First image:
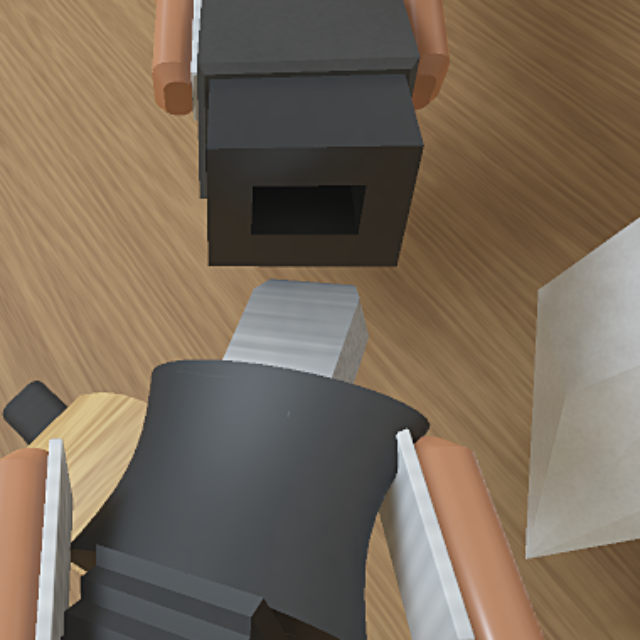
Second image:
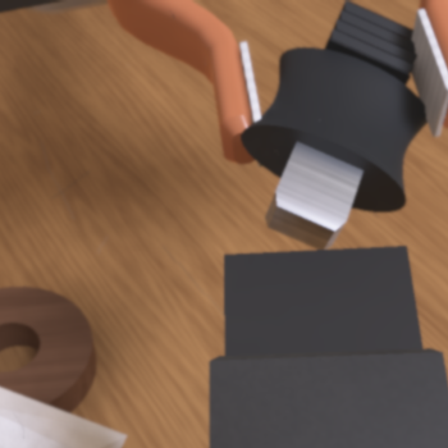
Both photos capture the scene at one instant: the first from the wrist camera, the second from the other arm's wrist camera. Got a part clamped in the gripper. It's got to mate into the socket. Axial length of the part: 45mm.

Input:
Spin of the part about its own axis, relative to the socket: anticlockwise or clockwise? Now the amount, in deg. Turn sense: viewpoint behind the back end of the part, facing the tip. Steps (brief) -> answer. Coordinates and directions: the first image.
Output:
Across its tip, its midline runs from [275, 293] to [359, 301]
Matched to the socket, that would run from [274, 286] to [359, 309]
So it's rolled about 16° anticlockwise
Final answer: 16° anticlockwise
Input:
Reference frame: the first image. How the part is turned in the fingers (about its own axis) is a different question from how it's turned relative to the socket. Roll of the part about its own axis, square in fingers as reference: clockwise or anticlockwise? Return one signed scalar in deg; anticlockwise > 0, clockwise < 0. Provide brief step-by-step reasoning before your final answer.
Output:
Across its tip, its midline runs from [275, 293] to [359, 301]
Square in the fingers, that would run from [275, 284] to [359, 311]
So it's rolled about 21° anticlockwise
Final answer: 21
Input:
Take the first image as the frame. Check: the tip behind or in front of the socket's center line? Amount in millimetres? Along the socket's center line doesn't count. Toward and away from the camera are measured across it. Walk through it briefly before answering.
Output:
The first image: tip at [316, 297], socket at [306, 211]
The second image: tip at [300, 229], socket at [310, 286]
Let g be the gap along the axis, d the offset away from the first image's camera, and s the offset to the right in the first image
s ≈ 0.2 mm
In the first image it looks 8.7 mm out along the axis: 0.64 g + 0.77 d = 8.7
In the second image it looks 8.1 mm out along the axis: 0.86 g - 0.5 d + 0.12 s = 8.1
Solving: g = 10.8 mm, d = 2.4 mm
Final answer: 2.4 mm behind
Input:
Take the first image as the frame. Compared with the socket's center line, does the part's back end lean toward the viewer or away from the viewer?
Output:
away
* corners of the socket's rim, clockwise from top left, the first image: [252, 186], [366, 185], [358, 235], [250, 235]
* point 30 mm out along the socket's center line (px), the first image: [327, 446]
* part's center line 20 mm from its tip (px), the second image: [335, 138]
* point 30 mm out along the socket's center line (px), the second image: [297, 114]
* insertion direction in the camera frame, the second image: [0.01, 0.91, -0.41]
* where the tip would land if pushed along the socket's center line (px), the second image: [305, 296]
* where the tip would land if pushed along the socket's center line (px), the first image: [310, 227]
